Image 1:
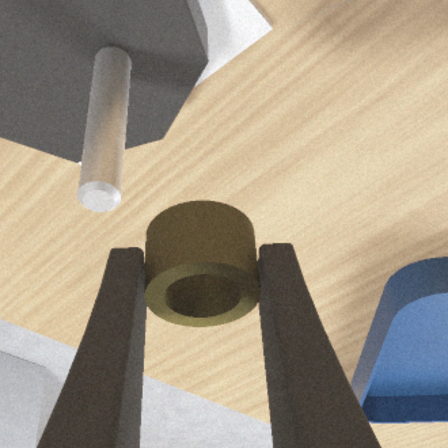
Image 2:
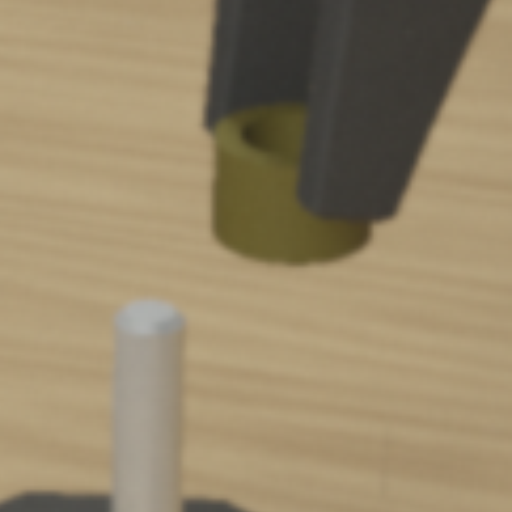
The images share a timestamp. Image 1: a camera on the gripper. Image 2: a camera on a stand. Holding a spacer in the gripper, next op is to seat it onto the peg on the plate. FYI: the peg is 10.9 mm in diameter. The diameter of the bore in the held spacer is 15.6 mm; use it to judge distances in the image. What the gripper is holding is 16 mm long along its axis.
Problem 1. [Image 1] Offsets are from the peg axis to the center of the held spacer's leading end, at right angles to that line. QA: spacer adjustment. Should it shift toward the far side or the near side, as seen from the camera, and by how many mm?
Far side, 13.4 mm
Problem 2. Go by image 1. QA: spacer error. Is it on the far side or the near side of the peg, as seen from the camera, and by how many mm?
Near side, 13.4 mm
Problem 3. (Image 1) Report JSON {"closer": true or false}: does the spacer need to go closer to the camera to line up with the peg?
{"closer": false}
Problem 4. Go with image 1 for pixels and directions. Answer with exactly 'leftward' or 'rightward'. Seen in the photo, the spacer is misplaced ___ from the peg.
rightward
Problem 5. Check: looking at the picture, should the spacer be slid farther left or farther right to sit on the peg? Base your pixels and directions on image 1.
Farther left
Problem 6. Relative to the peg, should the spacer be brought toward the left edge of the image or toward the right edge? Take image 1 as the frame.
It should be brought toward the left edge.
